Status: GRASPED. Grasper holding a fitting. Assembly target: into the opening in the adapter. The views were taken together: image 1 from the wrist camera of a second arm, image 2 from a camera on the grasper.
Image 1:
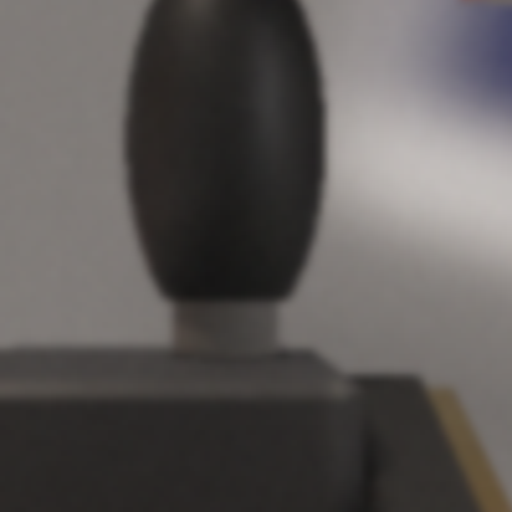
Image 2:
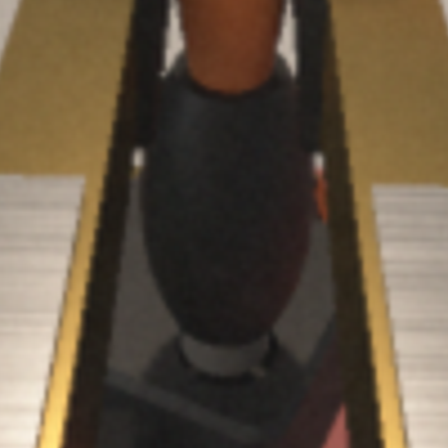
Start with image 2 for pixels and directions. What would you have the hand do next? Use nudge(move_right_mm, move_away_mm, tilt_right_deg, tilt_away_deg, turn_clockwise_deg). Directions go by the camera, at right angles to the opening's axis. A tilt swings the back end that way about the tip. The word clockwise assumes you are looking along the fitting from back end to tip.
nudge(0.3, -0.4, 0, 0, 0)
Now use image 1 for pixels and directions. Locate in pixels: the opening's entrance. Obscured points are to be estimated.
(227, 354)
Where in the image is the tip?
(226, 353)
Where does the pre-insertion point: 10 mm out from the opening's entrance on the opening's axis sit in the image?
(227, 253)
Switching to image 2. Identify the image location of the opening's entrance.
(227, 344)
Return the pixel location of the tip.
(224, 340)
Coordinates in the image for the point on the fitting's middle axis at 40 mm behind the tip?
(230, 45)
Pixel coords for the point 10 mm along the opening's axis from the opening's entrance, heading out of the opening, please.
(229, 274)
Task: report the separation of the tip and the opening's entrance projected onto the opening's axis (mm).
0.2 mm
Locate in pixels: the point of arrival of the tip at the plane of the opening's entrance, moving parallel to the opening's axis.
(224, 341)
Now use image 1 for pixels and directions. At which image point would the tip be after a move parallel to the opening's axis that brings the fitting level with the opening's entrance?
(226, 355)
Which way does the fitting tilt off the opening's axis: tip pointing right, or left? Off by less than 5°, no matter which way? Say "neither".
neither
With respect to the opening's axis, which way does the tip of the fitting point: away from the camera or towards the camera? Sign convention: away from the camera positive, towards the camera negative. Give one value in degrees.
0.0
